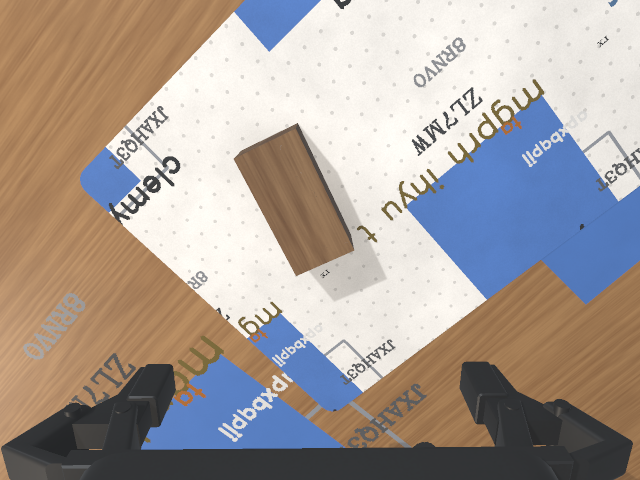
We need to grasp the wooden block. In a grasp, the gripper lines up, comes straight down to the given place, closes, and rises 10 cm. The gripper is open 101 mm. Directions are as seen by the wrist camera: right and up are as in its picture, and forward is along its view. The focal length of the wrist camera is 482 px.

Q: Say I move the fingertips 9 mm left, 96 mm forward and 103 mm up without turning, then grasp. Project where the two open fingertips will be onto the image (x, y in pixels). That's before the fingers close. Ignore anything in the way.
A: [209, 142] and [392, 141]

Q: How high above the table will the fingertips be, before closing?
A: 11 mm

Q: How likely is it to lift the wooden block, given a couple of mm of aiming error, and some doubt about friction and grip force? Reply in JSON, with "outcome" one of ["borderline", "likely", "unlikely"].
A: {"outcome": "unlikely"}

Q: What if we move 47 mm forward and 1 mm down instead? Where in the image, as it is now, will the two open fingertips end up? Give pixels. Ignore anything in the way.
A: [206, 349] and [430, 347]

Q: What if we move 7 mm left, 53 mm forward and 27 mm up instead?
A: [193, 287] and [411, 286]
